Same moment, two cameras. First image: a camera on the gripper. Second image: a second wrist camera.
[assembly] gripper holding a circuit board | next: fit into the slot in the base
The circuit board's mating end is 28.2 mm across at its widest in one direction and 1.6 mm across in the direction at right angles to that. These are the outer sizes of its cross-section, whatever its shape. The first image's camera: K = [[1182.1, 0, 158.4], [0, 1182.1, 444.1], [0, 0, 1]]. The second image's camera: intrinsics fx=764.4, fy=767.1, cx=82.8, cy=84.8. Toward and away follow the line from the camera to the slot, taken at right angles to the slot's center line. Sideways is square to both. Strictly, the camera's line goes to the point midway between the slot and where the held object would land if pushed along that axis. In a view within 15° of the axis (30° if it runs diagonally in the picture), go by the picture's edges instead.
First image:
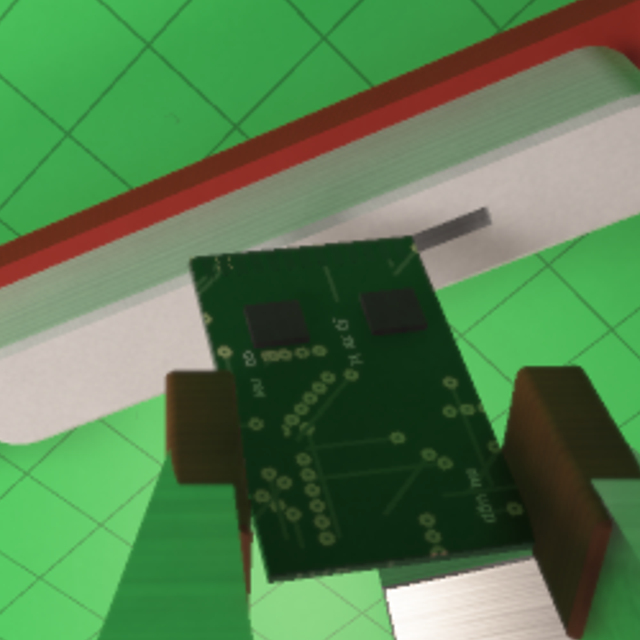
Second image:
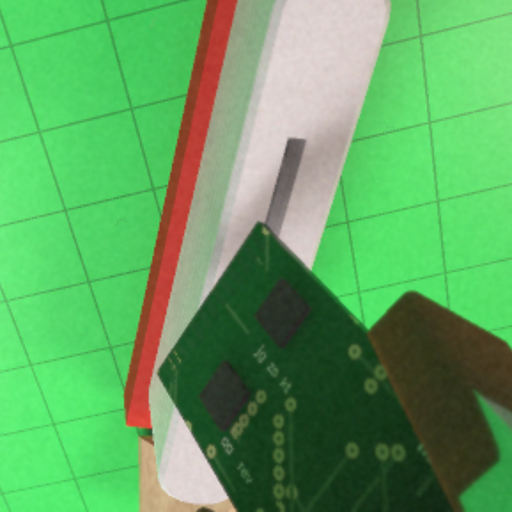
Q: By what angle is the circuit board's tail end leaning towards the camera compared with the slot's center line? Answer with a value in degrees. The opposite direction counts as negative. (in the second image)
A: -9
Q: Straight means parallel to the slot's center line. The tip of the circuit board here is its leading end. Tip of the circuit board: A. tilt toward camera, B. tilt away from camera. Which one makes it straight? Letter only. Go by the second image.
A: B
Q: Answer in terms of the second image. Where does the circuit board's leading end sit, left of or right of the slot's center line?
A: Left
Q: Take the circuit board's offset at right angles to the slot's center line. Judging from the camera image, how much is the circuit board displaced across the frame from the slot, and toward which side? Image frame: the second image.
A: 13 mm toward the left
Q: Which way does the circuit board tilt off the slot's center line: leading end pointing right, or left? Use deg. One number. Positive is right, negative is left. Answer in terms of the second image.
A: -17
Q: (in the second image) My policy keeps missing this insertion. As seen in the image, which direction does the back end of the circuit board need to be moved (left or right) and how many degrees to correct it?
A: Left, 17 degrees
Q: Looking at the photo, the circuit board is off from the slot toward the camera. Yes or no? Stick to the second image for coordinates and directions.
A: No
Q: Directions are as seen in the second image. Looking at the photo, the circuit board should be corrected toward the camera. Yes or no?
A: Yes
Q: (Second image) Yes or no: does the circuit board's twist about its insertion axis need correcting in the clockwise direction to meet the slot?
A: No
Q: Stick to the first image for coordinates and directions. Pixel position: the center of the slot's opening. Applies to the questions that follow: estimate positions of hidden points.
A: (381, 257)
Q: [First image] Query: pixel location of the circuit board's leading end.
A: (300, 249)
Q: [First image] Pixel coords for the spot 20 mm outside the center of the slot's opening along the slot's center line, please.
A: (410, 333)
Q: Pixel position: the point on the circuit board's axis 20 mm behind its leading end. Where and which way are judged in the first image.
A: (340, 370)
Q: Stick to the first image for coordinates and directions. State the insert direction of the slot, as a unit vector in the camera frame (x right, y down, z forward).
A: [-0.02, -0.58, 0.81]
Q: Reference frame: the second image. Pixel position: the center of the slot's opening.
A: (273, 223)
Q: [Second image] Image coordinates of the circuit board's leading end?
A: (208, 298)
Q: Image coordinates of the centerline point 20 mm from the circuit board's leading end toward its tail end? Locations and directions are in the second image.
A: (285, 401)
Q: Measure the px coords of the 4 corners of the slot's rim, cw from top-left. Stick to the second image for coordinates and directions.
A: (288, 137), (306, 139), (260, 301), (243, 299)
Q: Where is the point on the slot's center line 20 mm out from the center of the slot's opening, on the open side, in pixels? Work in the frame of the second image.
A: (311, 310)
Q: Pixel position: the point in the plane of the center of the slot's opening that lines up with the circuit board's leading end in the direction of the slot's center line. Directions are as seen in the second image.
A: (200, 264)
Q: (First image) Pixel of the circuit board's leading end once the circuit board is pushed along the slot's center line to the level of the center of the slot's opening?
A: (293, 221)
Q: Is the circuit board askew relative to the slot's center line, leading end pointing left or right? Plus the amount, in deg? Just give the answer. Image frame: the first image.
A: 2° left
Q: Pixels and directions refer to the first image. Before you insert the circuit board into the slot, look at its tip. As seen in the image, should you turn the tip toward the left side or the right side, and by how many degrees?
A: The right side, 2 degrees
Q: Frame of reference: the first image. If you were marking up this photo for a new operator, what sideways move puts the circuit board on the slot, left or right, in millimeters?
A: Right, 9 mm
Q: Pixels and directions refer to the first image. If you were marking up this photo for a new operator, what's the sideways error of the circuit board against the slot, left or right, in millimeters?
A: Left, 9 mm
